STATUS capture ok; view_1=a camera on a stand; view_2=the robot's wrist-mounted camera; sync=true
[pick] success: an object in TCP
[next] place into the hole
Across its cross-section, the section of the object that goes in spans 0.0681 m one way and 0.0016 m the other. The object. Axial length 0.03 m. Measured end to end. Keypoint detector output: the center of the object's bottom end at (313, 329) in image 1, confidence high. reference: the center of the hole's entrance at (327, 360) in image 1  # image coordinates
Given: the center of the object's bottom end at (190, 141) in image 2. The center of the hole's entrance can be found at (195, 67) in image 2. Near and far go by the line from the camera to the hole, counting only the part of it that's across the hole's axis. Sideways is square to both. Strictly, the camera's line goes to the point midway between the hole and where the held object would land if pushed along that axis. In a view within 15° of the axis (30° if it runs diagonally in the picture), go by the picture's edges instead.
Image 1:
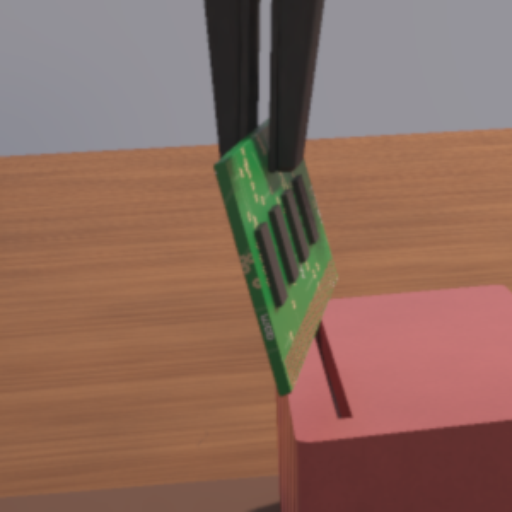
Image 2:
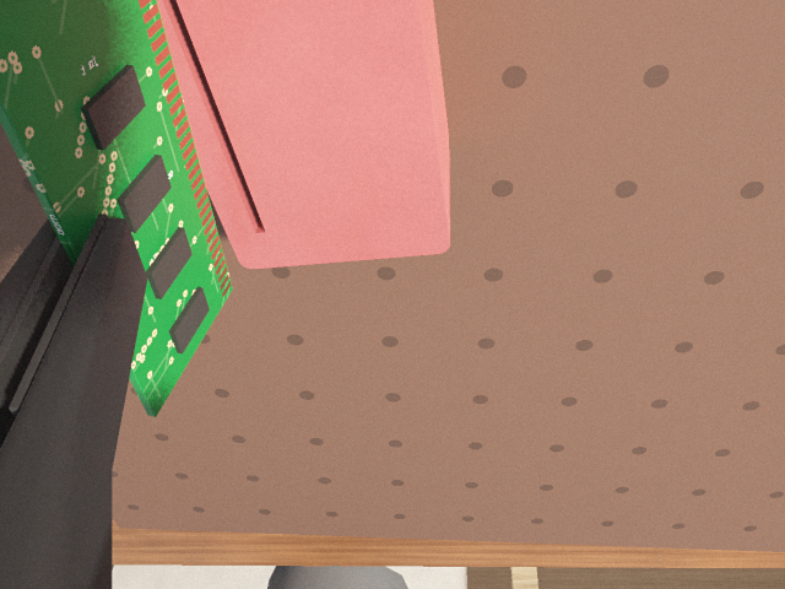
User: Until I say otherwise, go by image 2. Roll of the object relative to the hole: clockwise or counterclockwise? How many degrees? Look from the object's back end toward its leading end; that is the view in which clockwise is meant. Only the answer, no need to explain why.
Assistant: 9 degrees clockwise
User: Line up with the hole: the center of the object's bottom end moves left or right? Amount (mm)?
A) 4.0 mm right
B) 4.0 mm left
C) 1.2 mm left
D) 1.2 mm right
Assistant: B
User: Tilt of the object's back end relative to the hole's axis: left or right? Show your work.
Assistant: Leading end at (190, 141)
10 mm back along its center line: (159, 180)
If it were straight, that would be at (173, 180)
The difference has a component of 12.7 px left
At about 7.18 px/mm, that's 12.7 / 7.18 = 1.8 mm
Its back end leans asin(1.8 / 10) = 10° that way, so its leading end points right
Answer: left
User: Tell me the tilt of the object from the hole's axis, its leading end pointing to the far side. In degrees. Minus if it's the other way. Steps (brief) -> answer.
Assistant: Leading end at (190, 141)
10 mm back along its center line: (159, 180)
If it were straight, that would be at (173, 180)
The difference has a component of 7.3 px to the far side
At about 5.0 px/mm, that's 7.3 / 5.0 = 1.5 mm
Its back end leans asin(1.5 / 10) = 9° that way, so its leading end points to the near side
Answer: -9
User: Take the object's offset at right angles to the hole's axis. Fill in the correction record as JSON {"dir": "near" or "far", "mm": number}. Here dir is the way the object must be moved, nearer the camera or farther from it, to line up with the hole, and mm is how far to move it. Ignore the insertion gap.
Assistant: {"dir": "near", "mm": 8.2}
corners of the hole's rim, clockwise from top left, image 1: (309, 318), (320, 317), (352, 415), (337, 417)
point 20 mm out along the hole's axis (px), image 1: (323, 229)
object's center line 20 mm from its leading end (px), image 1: (275, 198)
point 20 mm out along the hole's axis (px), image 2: (158, 140)
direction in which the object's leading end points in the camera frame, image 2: [0.28, -0.72, 0.64]
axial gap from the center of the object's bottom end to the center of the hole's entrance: 6.8 mm
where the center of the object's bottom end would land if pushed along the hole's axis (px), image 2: (200, 118)
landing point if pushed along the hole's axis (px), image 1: (314, 375)
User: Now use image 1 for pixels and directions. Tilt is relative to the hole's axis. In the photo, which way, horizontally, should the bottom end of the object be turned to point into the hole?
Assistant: Left
